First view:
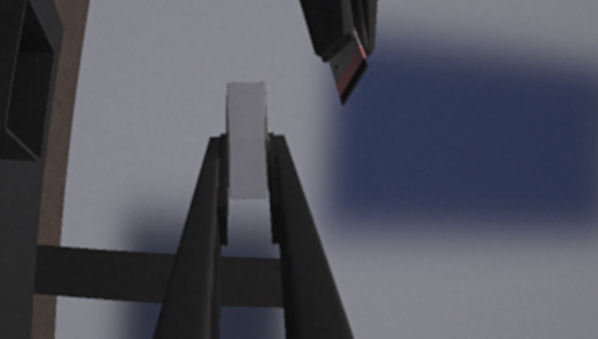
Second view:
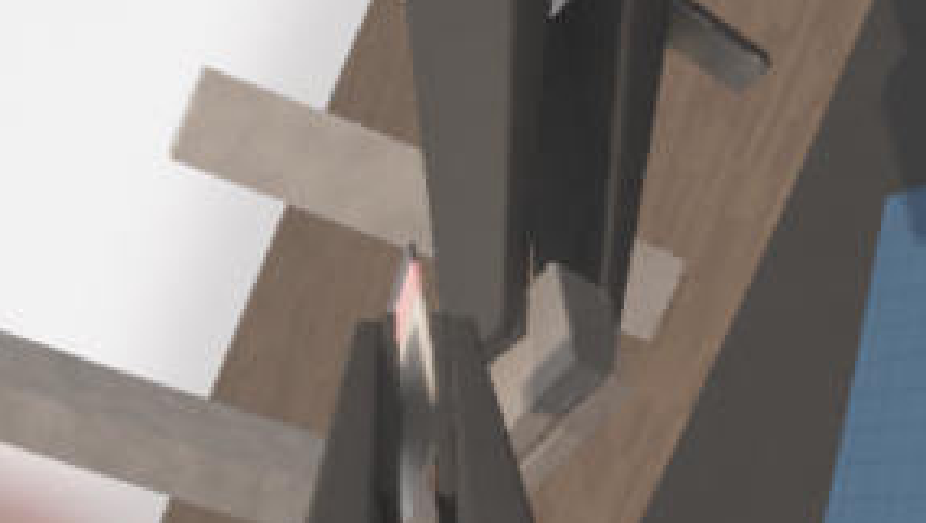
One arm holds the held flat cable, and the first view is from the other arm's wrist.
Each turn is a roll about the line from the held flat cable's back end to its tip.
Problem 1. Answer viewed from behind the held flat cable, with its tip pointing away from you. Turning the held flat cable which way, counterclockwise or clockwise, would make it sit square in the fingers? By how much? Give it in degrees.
Counterclockwise, 15°
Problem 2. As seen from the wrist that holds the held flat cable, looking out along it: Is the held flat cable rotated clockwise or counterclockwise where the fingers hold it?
Clockwise
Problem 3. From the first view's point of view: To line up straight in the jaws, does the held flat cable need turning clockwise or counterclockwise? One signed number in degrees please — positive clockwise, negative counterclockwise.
15
